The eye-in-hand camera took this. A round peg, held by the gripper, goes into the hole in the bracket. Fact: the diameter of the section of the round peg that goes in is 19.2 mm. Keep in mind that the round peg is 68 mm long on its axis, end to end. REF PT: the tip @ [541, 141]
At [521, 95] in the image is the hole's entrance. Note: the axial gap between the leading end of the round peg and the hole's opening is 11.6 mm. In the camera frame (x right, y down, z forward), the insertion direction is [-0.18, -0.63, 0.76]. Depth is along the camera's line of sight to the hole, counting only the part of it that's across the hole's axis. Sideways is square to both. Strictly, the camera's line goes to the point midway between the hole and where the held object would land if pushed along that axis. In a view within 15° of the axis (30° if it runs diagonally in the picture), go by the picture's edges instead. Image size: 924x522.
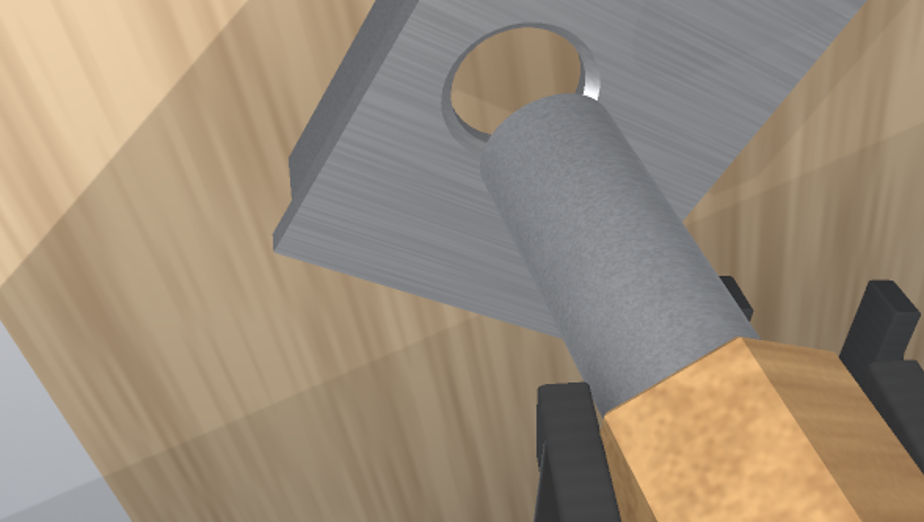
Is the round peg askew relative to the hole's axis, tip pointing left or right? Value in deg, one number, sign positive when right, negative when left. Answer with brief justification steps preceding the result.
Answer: Tip at [541, 141]
50 mm back along its center line: [720, 447]
If it were straight, that would be at [662, 428]
The difference has a component of 48.4 px right
At about 9.98 px/mm, that's 48.4 / 9.98 = 4.8 mm
Its back end leans asin(4.8 / 50) = 6° that way, so its tip points left
Answer: -6
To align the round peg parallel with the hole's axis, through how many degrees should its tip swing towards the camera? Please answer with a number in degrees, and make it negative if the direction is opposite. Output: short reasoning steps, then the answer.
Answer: If it were straight, the round peg would be seen about 38° from end-on
It's seen about 47° from end-on
Its back end leans 47 - 38 = 9° farther from the camera, so its tip points closer to the camera
Answer: -9
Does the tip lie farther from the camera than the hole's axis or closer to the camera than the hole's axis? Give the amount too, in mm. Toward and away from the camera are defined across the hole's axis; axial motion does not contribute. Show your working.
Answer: Tip at [541, 141], hole at [521, 95]
Gap along the axis ≈ 11.6 mm
Pushed straight in, it lands at [522, 95]
Its miss has a component of 0.6 px farther from the camera
Scale that way ≈ 5.7 px/mm
Offset = 0.6 / 5.7 = 0.1 mm
Answer: 0.1 mm farther
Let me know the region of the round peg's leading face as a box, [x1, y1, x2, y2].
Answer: [489, 96, 592, 182]
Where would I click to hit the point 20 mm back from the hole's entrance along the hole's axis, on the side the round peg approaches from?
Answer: [555, 177]
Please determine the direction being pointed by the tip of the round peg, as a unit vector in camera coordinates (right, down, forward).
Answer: [-0.32, -0.69, 0.65]
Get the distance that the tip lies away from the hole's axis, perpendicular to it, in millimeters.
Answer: 0.2
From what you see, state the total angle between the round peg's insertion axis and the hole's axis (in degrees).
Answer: 11
